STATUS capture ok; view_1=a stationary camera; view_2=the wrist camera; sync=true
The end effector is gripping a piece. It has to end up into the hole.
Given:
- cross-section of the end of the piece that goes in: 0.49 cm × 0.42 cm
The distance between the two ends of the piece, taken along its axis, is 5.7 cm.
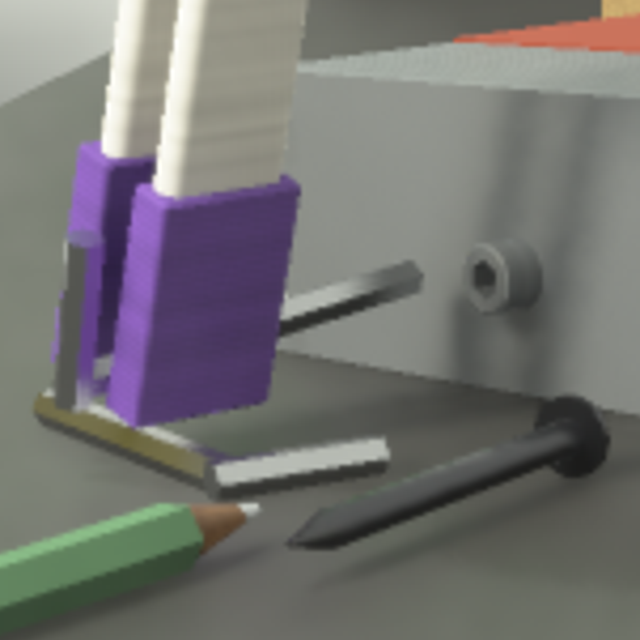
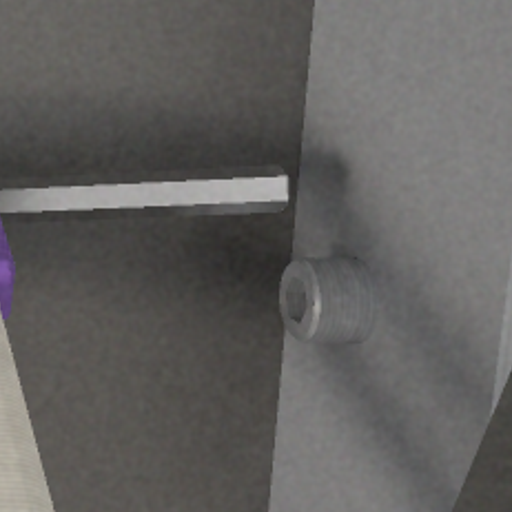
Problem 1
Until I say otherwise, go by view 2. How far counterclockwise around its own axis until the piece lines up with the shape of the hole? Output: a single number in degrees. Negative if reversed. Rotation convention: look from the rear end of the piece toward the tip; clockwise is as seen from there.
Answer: 19
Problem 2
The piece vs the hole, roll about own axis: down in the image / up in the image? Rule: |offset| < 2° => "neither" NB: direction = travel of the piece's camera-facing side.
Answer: Down
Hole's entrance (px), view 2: (296, 299)
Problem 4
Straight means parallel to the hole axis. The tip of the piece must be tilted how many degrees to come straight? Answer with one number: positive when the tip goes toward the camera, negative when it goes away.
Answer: -6°
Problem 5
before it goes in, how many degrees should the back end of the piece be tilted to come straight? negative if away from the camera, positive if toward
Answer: +6°
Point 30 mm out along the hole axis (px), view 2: (2, 296)
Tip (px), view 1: (412, 276)
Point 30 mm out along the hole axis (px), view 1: (292, 315)
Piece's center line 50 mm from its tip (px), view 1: (105, 374)
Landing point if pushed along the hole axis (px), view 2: (304, 188)
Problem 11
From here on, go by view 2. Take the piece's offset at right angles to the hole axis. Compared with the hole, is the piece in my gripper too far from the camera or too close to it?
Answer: It's too close to the camera.
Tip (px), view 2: (283, 188)
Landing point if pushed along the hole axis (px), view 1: (425, 274)
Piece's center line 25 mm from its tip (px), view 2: (30, 199)
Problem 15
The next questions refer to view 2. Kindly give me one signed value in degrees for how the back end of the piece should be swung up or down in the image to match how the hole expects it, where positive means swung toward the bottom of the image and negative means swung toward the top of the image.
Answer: -3°
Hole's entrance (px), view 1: (484, 279)
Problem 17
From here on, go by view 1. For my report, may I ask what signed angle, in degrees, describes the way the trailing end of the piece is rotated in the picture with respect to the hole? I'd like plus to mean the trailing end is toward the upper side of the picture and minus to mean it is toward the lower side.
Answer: -6°
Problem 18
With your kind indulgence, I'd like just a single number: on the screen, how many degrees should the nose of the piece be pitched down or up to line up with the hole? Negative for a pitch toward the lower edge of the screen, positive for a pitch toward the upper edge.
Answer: -6°
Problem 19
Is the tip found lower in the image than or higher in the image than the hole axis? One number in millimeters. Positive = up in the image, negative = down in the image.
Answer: 2
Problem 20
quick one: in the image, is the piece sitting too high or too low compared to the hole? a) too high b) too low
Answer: a
